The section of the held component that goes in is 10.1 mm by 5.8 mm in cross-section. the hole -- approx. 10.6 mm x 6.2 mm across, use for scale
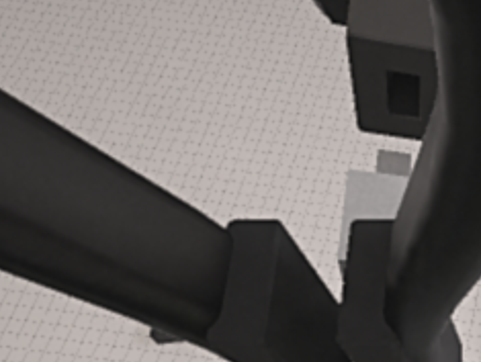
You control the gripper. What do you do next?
It's lined up and straight, so slide it straight in.

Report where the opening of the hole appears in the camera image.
[403, 96]

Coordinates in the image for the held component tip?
[395, 169]

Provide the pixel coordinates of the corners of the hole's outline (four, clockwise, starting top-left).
[385, 70], [420, 76], [420, 119], [388, 114]

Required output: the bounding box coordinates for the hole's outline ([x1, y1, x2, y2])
[385, 70, 420, 119]

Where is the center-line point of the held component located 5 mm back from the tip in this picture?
[393, 192]

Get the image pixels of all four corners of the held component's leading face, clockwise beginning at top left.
[378, 148], [410, 153], [411, 188], [382, 184]

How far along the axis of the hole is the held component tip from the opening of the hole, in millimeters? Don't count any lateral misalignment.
17.1 mm

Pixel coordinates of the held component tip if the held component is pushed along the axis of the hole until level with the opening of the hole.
[403, 96]

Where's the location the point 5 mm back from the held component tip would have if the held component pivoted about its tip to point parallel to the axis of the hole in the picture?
[393, 192]
